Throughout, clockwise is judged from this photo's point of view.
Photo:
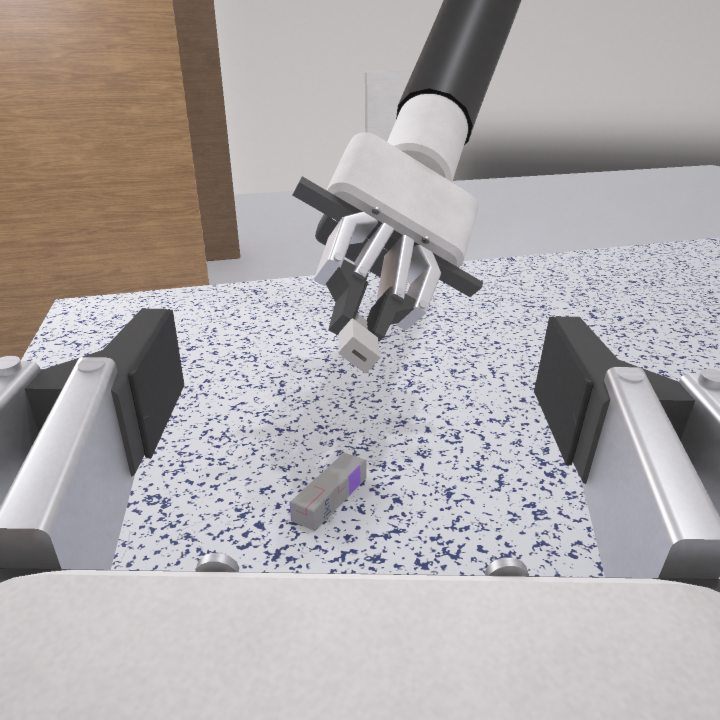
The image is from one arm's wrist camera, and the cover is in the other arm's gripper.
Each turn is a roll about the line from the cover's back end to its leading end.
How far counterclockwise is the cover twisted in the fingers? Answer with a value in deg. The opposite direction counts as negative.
-10
